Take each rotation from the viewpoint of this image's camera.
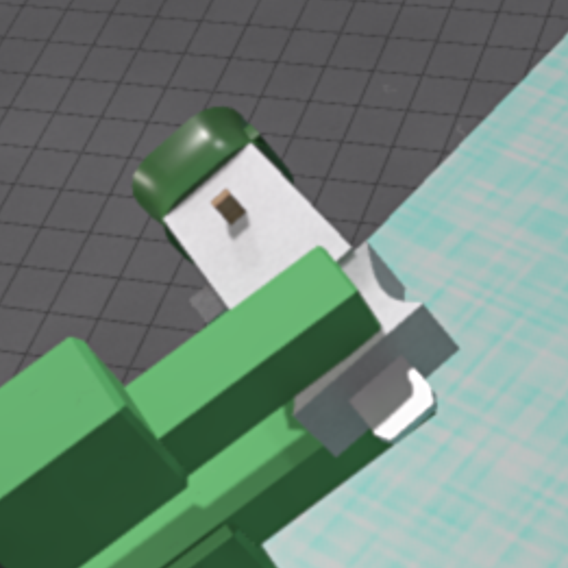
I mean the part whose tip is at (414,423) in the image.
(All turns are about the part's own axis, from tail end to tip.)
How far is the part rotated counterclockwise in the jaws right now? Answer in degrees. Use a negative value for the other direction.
5
